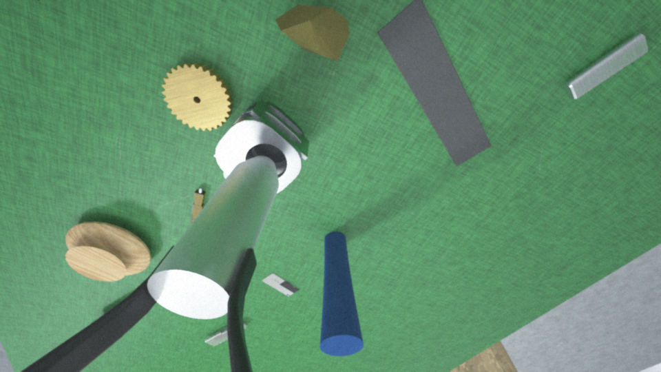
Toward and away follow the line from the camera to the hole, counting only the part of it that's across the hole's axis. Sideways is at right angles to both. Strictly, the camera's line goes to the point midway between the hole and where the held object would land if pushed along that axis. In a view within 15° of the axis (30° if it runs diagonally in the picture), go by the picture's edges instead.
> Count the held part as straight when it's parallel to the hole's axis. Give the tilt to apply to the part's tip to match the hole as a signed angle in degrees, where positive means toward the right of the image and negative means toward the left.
-4°
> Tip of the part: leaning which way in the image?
Right
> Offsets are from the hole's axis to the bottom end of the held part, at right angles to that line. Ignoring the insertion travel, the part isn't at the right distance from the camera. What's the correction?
Move it farther from the camera.
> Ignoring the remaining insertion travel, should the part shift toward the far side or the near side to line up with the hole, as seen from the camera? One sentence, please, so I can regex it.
It should shift toward the far side.
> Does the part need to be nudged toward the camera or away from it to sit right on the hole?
Away from it
